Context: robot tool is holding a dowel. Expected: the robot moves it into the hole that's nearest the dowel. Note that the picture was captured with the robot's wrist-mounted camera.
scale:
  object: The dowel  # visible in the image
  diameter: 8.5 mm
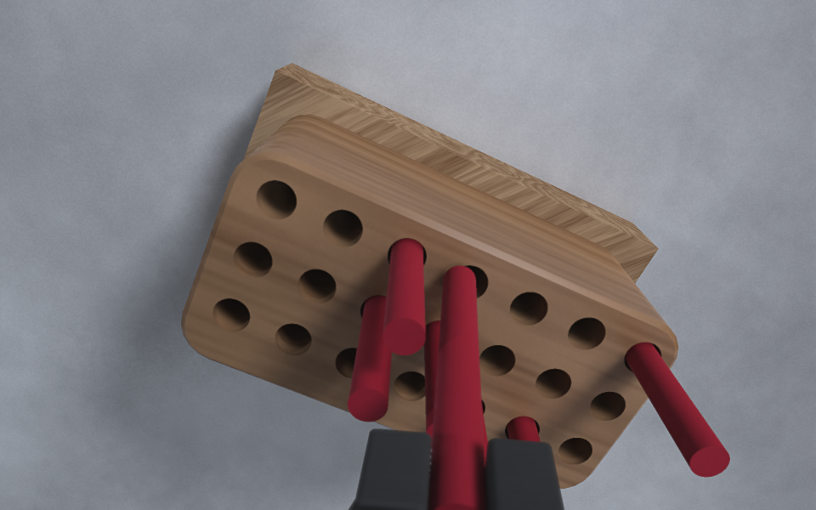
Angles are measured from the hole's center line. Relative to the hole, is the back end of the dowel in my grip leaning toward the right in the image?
No

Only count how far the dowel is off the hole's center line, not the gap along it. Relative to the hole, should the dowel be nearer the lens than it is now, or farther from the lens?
Farther

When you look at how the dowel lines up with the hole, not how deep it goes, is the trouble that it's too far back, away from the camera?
No

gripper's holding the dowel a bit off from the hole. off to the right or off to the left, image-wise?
to the left

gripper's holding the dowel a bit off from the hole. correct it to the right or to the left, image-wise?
to the right
